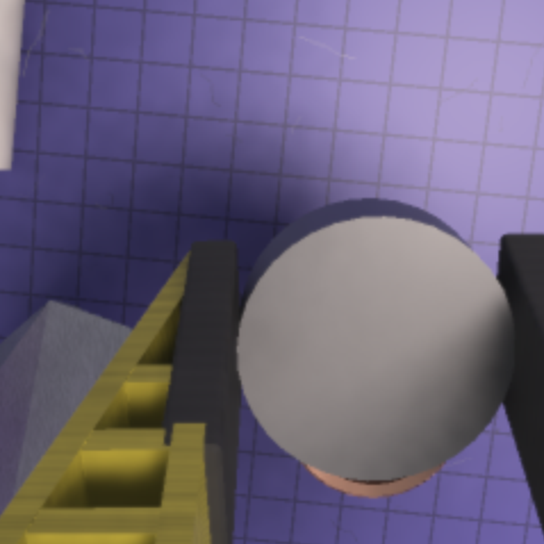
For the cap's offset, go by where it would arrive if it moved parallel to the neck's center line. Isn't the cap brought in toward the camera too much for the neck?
Yes
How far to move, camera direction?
18 mm away from the camera.
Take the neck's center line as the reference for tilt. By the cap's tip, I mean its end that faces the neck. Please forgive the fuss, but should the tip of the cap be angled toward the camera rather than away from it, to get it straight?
No
